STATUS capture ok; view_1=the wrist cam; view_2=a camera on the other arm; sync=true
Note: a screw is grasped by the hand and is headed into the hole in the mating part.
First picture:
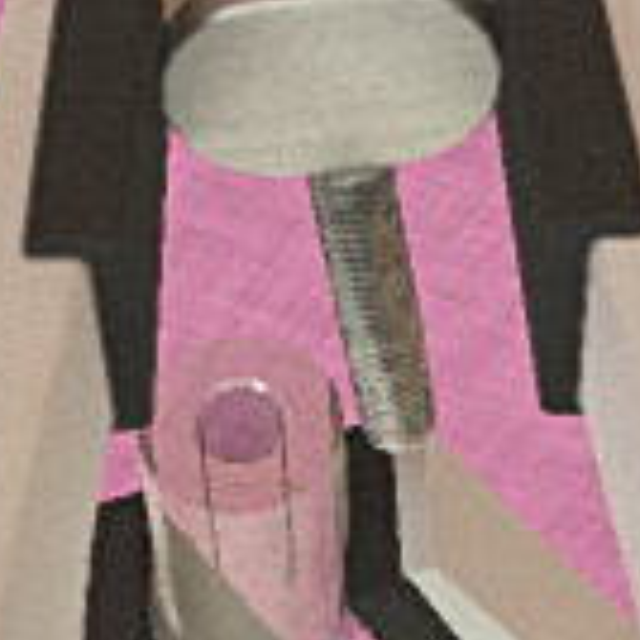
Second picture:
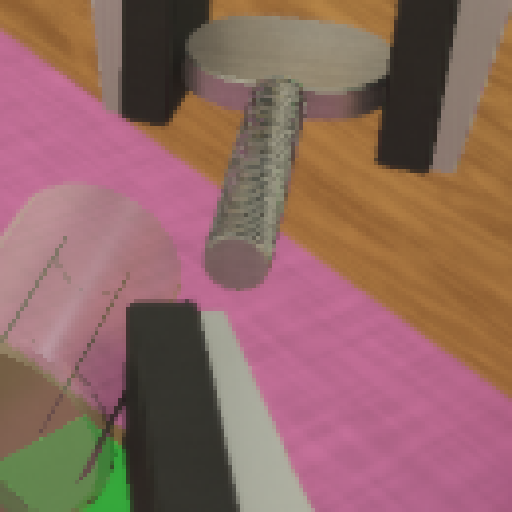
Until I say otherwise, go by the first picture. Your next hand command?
Swing the screw's tail end 6° right, pivoting on its leading end. Move the screw 12.2 mm left and 1.8 mm away from the camera. Then guide it straight in.
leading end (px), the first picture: (399, 418)
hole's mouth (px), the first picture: (239, 420)
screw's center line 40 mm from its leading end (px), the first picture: (321, 29)
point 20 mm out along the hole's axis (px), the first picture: (221, 247)
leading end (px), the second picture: (235, 264)
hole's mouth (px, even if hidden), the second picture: (94, 259)
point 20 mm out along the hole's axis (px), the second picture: (162, 145)
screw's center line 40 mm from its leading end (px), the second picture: (292, 49)
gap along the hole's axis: 1.6 mm
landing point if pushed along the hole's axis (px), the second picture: (230, 275)
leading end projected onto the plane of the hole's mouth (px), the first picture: (399, 431)
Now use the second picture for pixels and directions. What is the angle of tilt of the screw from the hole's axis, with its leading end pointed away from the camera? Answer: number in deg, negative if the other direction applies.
-3
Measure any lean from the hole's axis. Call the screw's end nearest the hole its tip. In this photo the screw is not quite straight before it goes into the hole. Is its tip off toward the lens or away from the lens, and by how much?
Toward the lens, 3°
